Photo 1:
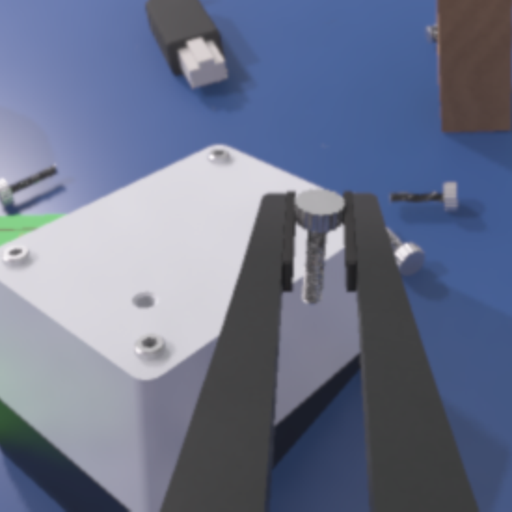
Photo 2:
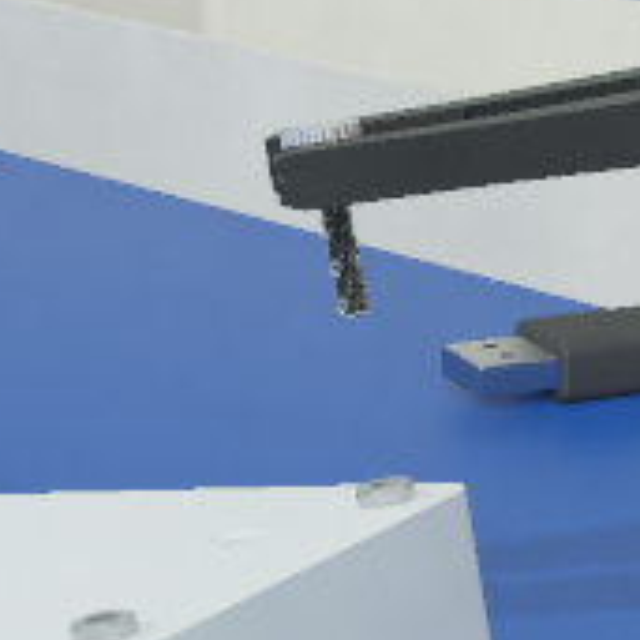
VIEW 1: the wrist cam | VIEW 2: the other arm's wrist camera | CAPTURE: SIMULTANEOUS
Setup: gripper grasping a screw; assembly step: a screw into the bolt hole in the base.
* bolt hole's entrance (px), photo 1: (145,299)
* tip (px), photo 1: (311,298)
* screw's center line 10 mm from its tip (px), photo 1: (316,241)
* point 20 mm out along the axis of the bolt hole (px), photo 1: (140,197)
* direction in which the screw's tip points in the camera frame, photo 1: [-0.07, 0.93, 0.37]
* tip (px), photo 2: (354,314)
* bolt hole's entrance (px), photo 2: (237,536)
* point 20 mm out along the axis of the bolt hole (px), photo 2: (192,290)
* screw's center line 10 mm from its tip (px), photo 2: (334,202)
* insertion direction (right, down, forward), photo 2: [0.14, 0.97, 0.21]
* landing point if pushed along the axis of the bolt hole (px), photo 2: (376,443)
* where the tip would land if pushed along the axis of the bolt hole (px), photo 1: (309,361)
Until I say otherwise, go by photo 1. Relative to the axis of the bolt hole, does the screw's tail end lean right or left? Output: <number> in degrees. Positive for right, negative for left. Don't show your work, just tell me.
2
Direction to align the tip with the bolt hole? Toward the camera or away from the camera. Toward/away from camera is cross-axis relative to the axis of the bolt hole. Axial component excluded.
away
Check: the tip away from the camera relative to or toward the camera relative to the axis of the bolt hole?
toward
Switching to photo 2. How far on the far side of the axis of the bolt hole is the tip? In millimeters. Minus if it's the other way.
28.4
